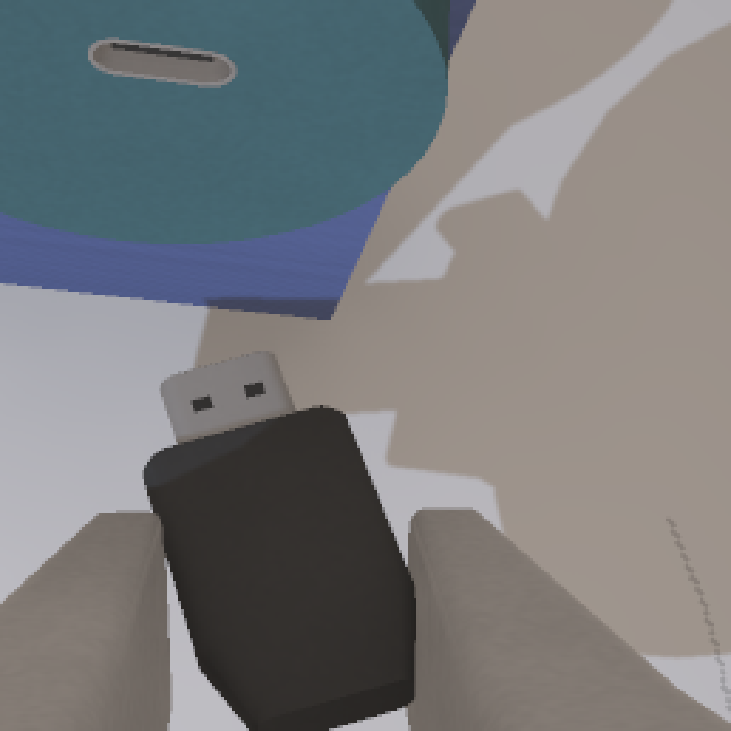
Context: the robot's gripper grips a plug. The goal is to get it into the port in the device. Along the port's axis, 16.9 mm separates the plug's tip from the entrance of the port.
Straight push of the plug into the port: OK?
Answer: No. Tilt the plug's back end 17° left and 20° away from the camera, pivoting on its tip. Twist it 11° clockwise, as seen from its back end. Shift the plug 5.2 mm left and 10.2 mm towards the camera. Then slide it straight in.

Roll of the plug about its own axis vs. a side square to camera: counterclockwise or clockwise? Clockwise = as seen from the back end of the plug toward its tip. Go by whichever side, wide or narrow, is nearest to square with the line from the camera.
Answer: clockwise
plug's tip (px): [217, 372]
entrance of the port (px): [162, 62]
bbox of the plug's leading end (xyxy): [159, 348, 275, 395]
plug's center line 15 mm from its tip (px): [278, 545]
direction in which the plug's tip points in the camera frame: [-0.27, -0.80, 0.53]
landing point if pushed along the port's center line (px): [232, 153]
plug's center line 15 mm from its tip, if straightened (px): [203, 583]
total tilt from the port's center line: 26°
